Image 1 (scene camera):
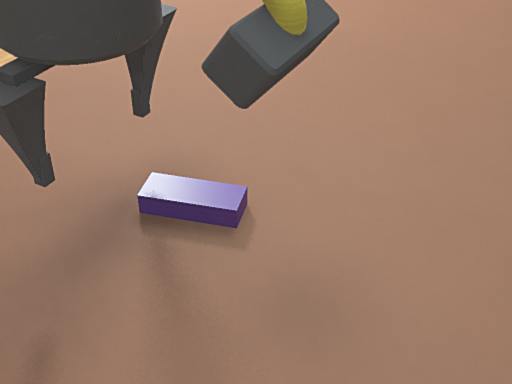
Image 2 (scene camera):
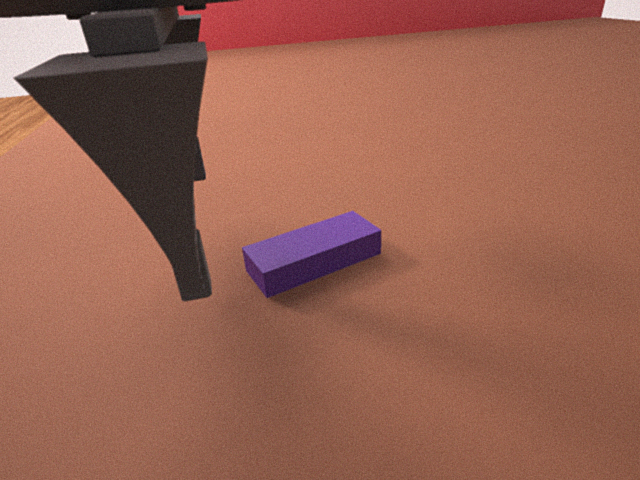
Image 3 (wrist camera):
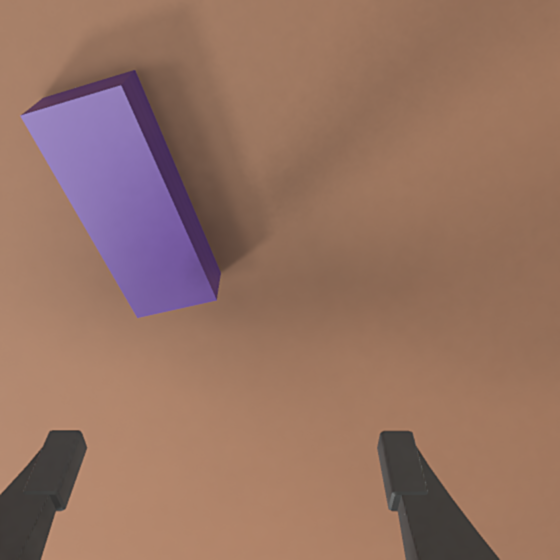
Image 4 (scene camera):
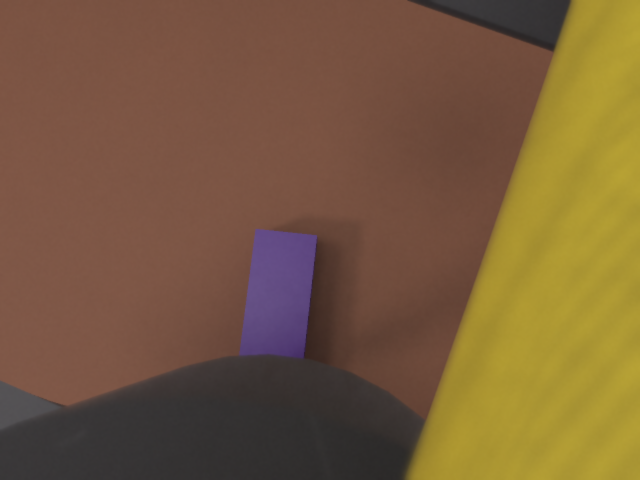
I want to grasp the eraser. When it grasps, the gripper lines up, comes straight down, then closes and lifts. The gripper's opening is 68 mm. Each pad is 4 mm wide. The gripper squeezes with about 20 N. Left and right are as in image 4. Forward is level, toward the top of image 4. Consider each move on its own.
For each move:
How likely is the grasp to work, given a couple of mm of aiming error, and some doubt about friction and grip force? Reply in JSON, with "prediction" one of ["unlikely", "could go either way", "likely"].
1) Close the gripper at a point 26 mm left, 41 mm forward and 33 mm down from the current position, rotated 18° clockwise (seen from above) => {"prediction": "could go either way"}
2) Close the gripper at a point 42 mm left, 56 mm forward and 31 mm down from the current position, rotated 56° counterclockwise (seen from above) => {"prediction": "unlikely"}
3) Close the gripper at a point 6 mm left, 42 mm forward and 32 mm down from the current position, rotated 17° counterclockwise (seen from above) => {"prediction": "likely"}
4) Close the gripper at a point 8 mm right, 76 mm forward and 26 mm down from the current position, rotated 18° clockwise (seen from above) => {"prediction": "unlikely"}
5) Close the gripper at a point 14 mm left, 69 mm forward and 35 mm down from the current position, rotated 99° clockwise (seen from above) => {"prediction": "unlikely"}
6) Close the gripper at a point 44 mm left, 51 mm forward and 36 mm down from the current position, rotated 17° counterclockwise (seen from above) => {"prediction": "unlikely"}
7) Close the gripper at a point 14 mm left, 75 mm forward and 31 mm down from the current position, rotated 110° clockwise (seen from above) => {"prediction": "unlikely"}
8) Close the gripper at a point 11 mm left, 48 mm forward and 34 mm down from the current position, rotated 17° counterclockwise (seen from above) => {"prediction": "likely"}
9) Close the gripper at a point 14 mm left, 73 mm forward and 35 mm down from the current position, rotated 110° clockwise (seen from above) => {"prediction": "unlikely"}
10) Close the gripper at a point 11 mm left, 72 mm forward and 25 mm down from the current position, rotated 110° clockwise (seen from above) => {"prediction": "unlikely"}
